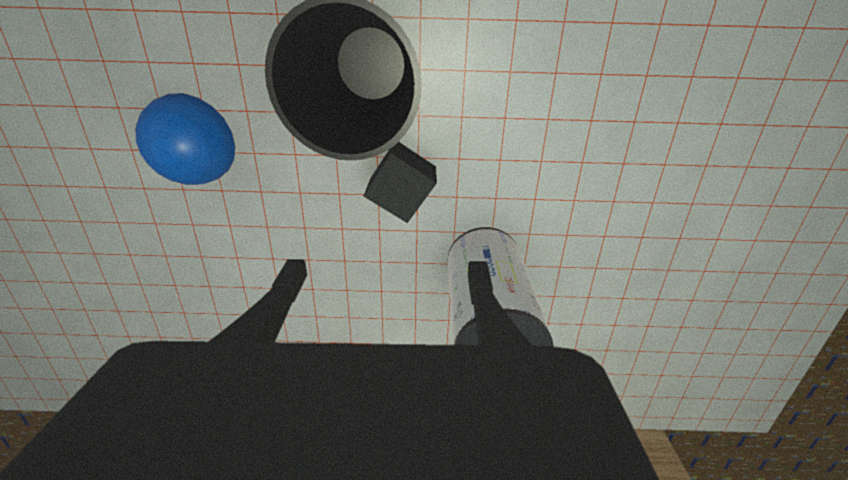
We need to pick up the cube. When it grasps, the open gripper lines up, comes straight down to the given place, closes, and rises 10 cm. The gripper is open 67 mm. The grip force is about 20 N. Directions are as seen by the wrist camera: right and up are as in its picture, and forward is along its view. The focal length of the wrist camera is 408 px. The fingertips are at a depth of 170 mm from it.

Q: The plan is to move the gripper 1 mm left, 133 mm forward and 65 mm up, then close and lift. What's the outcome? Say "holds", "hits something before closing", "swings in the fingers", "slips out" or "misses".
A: slips out

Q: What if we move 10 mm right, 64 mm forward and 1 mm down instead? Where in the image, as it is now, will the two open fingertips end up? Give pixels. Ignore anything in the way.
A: (357, 261) and (473, 262)

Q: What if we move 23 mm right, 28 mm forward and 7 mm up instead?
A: (370, 248) and (509, 250)

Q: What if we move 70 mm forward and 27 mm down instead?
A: (340, 305) and (454, 306)

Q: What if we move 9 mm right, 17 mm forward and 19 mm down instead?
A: (336, 306) and (482, 308)
